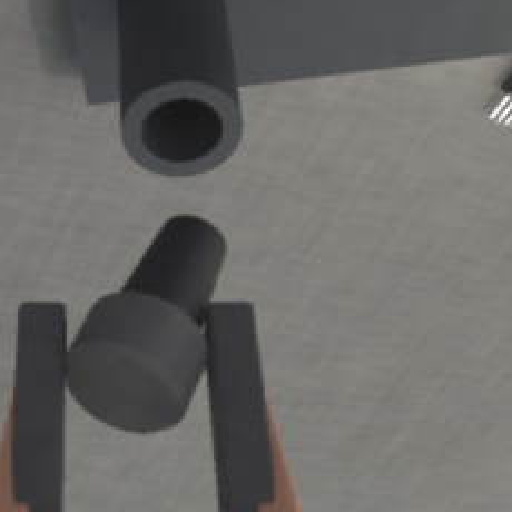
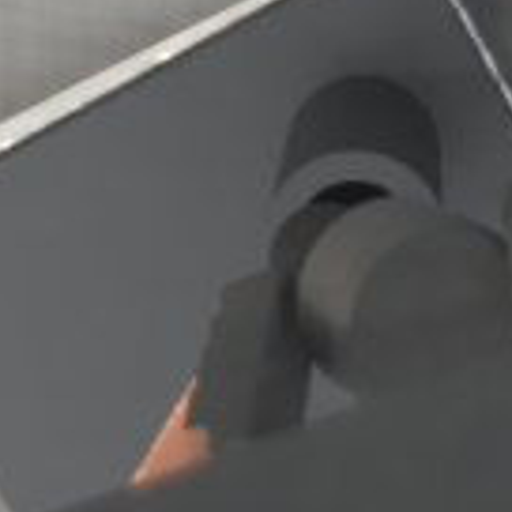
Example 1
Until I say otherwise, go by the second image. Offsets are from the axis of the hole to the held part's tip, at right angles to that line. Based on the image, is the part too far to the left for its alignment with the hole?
Yes
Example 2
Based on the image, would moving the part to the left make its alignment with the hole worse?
Yes
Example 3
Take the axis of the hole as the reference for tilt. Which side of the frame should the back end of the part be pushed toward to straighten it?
Left
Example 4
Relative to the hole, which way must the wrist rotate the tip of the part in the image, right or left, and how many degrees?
Right, 19.5 degrees
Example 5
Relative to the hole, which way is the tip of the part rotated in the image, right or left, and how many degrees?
Left, 19.5 degrees
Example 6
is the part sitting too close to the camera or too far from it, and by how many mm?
too close to the camera, 3.8 mm
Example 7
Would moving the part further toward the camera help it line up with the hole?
No
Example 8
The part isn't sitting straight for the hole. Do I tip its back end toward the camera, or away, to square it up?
Away
